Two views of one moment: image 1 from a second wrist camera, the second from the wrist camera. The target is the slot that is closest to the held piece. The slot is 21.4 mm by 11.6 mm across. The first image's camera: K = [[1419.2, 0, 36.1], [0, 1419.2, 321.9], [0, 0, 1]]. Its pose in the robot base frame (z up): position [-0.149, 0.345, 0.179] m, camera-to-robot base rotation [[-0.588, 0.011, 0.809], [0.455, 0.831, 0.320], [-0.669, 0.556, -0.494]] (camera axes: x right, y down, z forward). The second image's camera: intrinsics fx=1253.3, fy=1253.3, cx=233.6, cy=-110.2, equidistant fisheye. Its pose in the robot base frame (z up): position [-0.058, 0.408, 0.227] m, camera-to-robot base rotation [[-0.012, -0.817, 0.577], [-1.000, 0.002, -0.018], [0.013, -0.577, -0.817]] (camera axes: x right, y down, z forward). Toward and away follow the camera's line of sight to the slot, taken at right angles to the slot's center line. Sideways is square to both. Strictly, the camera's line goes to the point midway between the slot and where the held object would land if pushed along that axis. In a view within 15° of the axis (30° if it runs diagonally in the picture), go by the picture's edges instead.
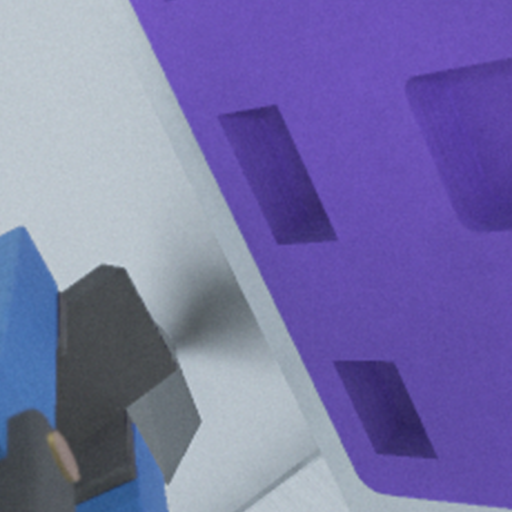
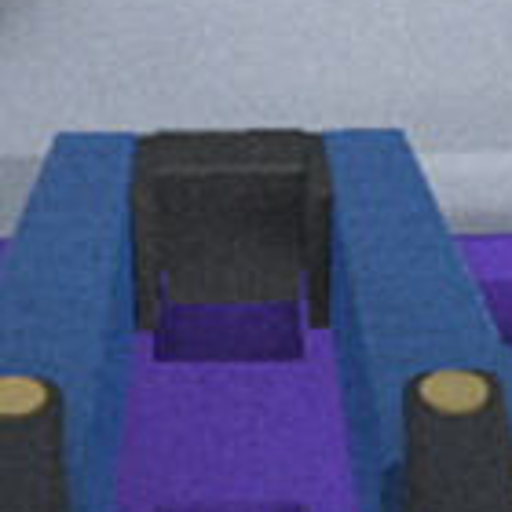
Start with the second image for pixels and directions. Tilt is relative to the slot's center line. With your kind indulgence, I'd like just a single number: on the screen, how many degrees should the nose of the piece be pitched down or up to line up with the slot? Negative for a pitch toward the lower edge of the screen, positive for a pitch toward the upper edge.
+13°
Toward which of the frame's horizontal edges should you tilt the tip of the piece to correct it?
Toward the top edge
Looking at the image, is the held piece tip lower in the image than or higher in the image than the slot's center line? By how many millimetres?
Lower, 5 mm
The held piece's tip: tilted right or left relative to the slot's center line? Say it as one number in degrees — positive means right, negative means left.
1
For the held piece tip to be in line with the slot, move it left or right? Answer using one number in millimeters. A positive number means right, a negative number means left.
0
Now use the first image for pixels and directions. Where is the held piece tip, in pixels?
(142, 314)
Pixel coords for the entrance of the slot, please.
(277, 177)
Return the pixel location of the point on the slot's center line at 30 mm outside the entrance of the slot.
(140, 295)
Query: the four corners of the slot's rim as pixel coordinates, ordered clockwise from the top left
(216, 115), (276, 104), (339, 240), (277, 245)
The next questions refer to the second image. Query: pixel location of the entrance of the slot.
(228, 323)
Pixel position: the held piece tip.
(231, 285)
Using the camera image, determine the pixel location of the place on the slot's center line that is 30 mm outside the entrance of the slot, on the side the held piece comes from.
(230, 259)
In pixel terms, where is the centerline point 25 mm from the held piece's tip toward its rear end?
(229, 163)
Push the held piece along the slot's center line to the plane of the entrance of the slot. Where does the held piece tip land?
(228, 354)
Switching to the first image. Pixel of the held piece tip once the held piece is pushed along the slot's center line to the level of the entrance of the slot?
(302, 174)
